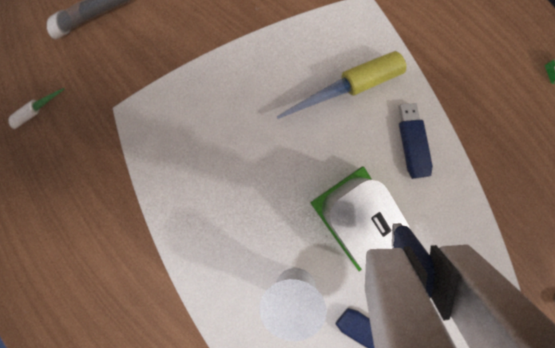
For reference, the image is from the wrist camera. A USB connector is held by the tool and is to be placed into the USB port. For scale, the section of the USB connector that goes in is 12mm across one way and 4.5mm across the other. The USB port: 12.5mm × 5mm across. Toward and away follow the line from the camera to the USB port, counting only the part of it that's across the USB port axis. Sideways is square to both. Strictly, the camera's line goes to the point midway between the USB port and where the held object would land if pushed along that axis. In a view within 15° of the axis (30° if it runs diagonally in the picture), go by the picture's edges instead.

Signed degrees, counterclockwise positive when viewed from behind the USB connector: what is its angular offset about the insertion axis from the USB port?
-33

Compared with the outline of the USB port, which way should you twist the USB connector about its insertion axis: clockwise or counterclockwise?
Twist it counterclockwise.

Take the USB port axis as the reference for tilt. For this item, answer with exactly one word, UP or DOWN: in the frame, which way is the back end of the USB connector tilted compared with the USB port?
DOWN

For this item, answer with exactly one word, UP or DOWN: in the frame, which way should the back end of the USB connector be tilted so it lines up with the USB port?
UP

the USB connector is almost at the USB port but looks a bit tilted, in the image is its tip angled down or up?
its tip is angled up.

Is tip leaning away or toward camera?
away

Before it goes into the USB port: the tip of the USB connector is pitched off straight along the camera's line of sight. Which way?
Away from the lens

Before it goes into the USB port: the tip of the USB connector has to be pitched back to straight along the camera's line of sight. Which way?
Toward the lens

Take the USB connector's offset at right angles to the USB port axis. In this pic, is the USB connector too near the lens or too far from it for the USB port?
Too far
